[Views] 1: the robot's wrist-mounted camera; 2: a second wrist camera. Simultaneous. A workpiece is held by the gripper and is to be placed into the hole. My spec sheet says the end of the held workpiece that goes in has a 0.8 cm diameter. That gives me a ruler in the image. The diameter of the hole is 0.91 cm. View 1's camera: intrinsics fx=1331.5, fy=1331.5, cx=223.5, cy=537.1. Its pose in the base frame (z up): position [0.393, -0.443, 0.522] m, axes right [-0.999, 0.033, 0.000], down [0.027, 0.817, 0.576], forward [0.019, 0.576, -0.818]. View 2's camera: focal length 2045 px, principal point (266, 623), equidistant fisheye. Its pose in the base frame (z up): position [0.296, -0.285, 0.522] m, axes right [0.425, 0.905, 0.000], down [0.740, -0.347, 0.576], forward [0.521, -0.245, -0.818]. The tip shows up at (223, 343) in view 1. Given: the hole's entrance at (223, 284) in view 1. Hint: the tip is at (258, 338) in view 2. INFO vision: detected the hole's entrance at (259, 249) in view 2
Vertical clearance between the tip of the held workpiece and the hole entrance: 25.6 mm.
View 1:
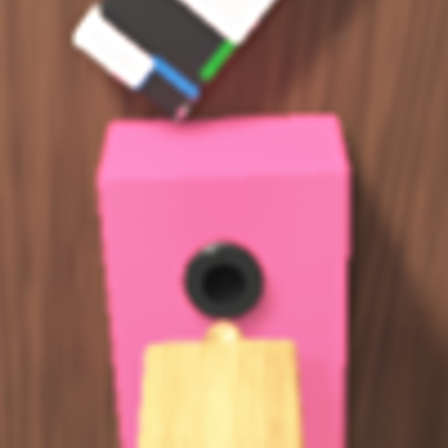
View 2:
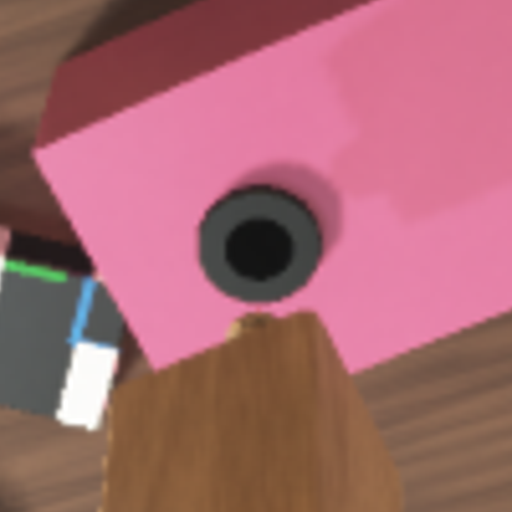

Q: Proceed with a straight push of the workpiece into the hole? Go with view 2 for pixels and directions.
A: Yes. It's lined up and straight, so push it straight in.
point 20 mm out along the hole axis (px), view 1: (223, 329)
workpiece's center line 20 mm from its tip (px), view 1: (223, 397)
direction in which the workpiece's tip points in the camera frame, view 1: [0.00, -0.58, 0.82]
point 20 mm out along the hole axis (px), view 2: (258, 317)
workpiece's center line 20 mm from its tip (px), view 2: (257, 420)
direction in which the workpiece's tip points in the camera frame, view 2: [0.00, -0.58, 0.82]
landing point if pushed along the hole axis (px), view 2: (259, 249)
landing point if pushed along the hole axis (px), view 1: (223, 284)
